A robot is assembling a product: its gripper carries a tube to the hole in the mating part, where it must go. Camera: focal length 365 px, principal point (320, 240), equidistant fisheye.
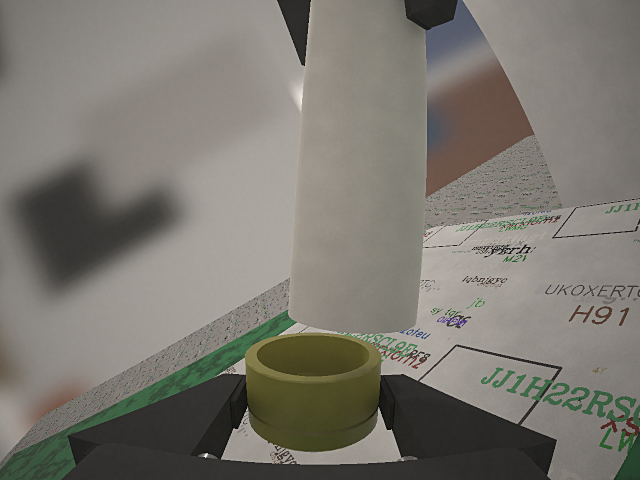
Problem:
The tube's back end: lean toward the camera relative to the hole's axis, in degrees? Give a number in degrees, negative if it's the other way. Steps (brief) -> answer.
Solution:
If it were straight, the tube would be seen about 74° from end-on
It's seen about 77° from end-on
Its back end leans 77 - 74 = 3° away from the camera, so its tip points toward the camera
Answer: -3

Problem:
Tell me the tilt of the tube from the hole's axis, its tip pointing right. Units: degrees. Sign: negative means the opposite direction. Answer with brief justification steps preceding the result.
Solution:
Tip at (352, 316)
50 mm back along its center line: (363, 135)
If it were straight, that would be at (354, 132)
The difference has a component of 9.8 px right
At about 3.65 px/mm, that's 9.8 / 3.65 = 2.7 mm
Its back end leans asin(2.7 / 50) = 3° that way, so its tip points left
Answer: -3

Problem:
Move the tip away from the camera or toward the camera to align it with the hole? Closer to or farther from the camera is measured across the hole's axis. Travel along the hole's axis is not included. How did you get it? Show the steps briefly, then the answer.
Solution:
Tip at (352, 316), hole at (313, 353)
Gap along the axis ≈ 15.3 mm
Pushed straight in, it lands at (350, 367)
Its miss has a component of 14.3 px toward the camera
Scale that way ≈ 1.25 px/mm
Offset = 14.3 / 1.25 = 11.4 mm
Answer: away
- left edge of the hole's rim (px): (257, 350)
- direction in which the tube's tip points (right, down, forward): [-0.06, 1.00, 0.02]
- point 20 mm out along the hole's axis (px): (313, 291)
